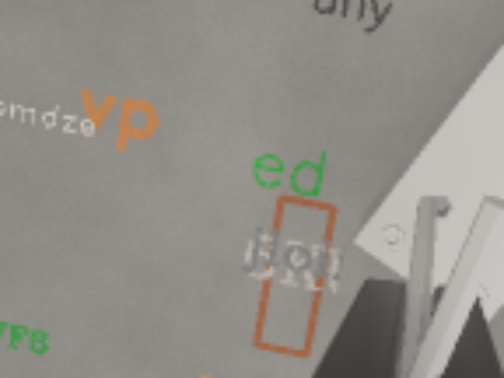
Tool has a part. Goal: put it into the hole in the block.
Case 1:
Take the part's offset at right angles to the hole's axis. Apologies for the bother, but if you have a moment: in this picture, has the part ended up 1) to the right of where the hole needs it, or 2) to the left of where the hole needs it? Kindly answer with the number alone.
2
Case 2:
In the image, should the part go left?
No
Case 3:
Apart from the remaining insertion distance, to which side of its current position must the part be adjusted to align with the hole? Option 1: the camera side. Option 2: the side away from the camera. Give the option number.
2
